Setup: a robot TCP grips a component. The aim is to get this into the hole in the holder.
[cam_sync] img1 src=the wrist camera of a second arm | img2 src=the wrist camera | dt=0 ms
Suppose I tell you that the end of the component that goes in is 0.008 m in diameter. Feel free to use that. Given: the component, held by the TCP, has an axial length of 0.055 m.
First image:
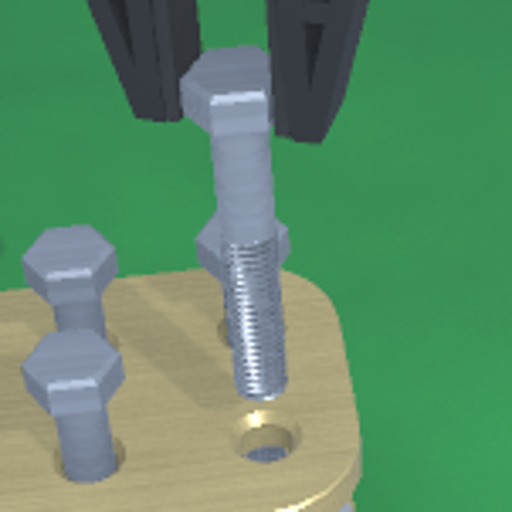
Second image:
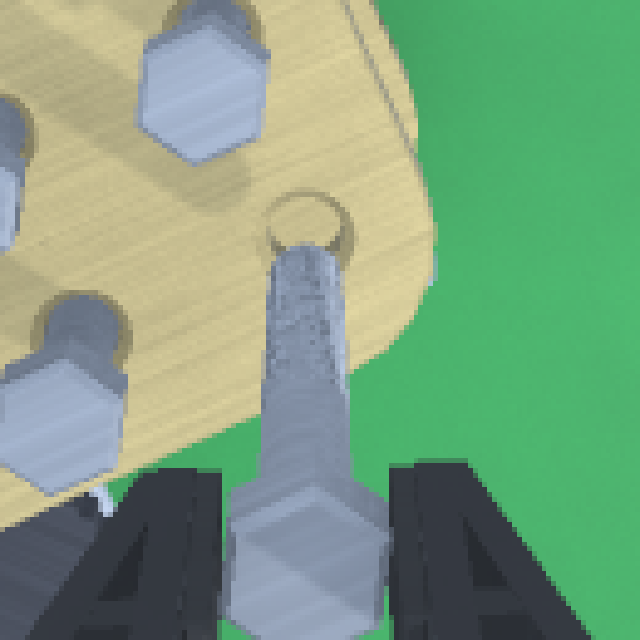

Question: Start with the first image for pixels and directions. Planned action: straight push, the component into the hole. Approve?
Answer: Yes. It's lined up and straight, so guide it straight in.
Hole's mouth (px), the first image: [265, 436]
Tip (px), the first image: [261, 384]
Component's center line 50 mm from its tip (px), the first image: [236, 101]
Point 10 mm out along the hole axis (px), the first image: [261, 387]
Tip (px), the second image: [305, 278]
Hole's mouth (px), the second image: [304, 238]
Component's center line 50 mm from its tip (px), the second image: [305, 546]
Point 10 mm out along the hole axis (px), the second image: [304, 277]
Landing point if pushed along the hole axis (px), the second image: [305, 238]
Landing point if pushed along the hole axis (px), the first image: [266, 435]
